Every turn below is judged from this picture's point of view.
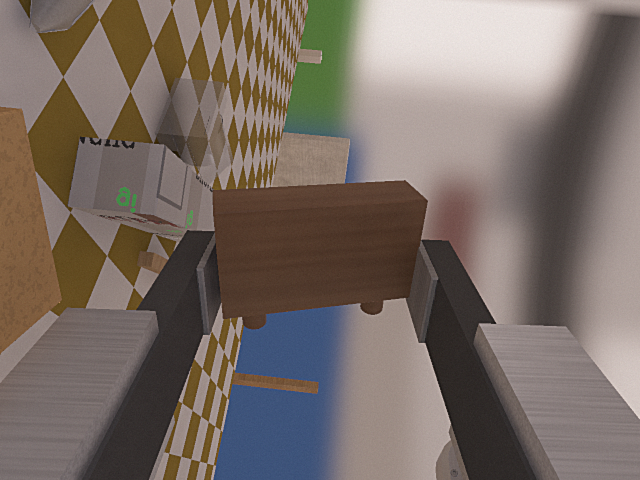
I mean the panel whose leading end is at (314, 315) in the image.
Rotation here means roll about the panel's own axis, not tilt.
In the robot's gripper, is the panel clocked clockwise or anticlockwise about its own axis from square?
anticlockwise
